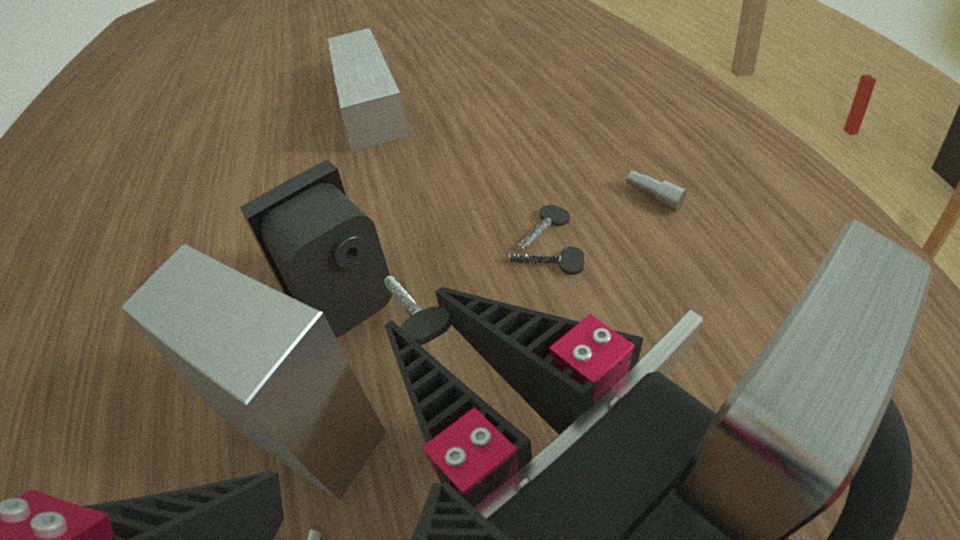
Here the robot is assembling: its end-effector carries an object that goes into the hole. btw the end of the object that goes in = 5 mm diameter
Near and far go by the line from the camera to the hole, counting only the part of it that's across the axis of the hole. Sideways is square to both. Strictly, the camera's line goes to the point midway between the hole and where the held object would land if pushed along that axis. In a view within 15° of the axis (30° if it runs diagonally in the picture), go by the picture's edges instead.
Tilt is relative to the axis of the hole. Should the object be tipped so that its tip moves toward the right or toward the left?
Its tip should move toward the left.

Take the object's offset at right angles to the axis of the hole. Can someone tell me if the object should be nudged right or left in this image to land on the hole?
It should be nudged left.

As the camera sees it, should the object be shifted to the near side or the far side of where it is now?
the far side

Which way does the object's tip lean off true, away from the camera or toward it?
Away
